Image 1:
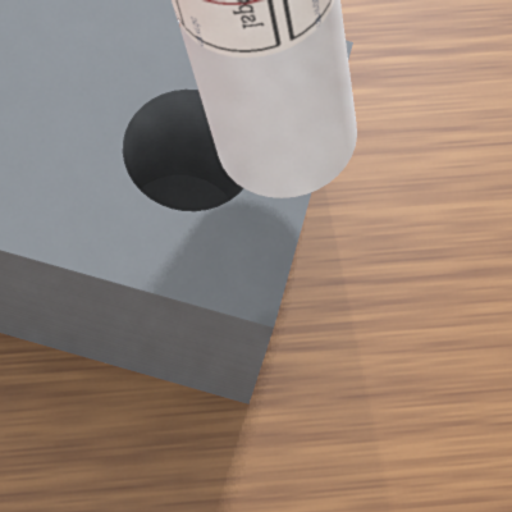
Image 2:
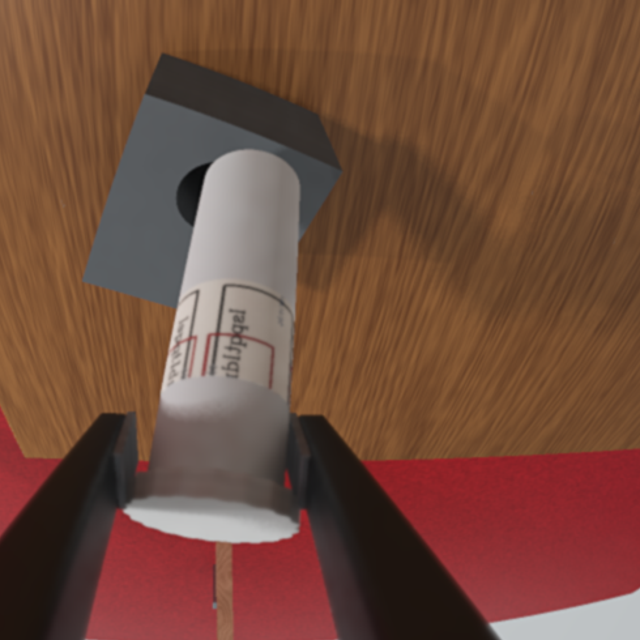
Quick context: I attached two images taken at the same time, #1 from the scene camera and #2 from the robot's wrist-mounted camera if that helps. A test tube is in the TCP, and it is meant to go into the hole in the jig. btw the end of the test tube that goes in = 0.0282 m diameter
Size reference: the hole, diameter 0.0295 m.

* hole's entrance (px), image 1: (190, 149)
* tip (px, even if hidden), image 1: (286, 139)
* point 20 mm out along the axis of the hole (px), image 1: (195, 105)
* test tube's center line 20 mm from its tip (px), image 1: (274, 83)
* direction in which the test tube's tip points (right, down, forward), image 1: [0.19, 0.42, 0.89]
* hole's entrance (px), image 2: (218, 199)
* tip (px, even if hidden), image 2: (252, 185)
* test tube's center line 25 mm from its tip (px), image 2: (244, 244)
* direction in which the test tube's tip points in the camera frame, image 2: [0.10, -0.88, 0.47]
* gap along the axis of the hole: 22 mm
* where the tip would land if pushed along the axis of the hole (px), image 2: (249, 155)
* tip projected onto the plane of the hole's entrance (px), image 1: (275, 184)

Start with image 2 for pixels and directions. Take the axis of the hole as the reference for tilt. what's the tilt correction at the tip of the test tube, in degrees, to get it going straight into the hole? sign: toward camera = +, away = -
-12°

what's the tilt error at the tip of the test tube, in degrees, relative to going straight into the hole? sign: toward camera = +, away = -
+12°

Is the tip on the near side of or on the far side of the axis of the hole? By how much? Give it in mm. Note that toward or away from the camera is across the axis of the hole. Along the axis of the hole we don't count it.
17 mm to the near side

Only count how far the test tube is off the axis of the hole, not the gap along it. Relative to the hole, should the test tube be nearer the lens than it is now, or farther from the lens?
Farther

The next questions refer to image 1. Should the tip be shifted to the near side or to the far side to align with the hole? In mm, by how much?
5 mm to the far side

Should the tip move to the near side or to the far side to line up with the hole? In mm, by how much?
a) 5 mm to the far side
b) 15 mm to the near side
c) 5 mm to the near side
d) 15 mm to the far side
a
